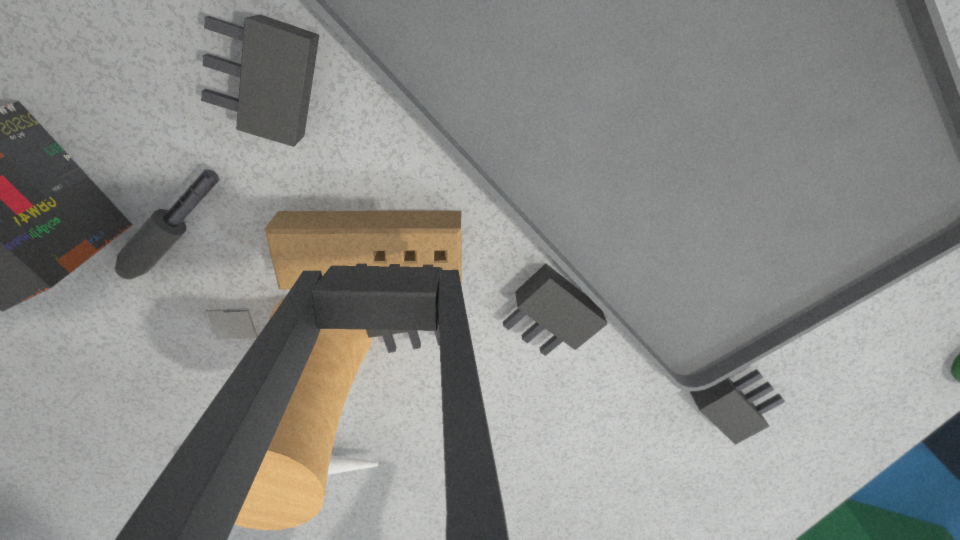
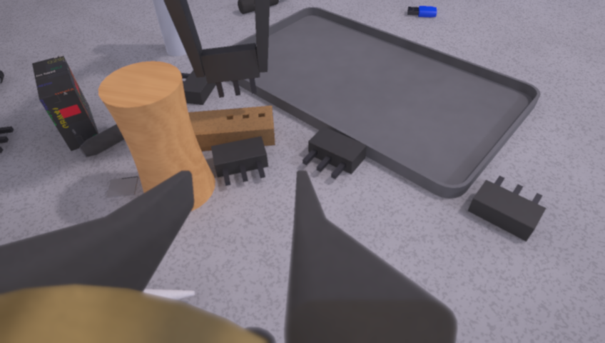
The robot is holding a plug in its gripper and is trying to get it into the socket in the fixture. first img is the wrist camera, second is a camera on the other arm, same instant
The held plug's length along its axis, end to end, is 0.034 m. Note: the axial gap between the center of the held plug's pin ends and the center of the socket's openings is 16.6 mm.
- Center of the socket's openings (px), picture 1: [409, 256]
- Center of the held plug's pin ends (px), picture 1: [395, 268]
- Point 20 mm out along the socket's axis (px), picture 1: [403, 284]
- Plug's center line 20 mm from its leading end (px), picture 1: [384, 291]
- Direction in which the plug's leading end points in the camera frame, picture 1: [0.03, -0.39, 0.92]
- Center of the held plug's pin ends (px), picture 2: [238, 94]
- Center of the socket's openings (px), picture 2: [245, 115]
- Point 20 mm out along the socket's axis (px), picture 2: [241, 93]
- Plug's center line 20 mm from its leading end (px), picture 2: [232, 68]
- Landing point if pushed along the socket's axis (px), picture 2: [241, 112]
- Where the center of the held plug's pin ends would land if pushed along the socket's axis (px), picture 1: [400, 246]
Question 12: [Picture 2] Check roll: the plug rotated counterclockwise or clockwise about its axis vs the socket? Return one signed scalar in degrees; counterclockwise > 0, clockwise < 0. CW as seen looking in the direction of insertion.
0
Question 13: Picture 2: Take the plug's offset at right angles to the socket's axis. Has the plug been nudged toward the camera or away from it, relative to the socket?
Away from it
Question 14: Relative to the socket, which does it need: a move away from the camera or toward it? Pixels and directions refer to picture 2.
toward
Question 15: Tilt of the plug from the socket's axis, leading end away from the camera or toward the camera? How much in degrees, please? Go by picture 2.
9 degrees toward
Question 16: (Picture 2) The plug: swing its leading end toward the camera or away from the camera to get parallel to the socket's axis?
Away
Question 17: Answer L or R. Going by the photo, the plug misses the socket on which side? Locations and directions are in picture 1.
L
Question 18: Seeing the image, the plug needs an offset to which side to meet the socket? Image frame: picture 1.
The right
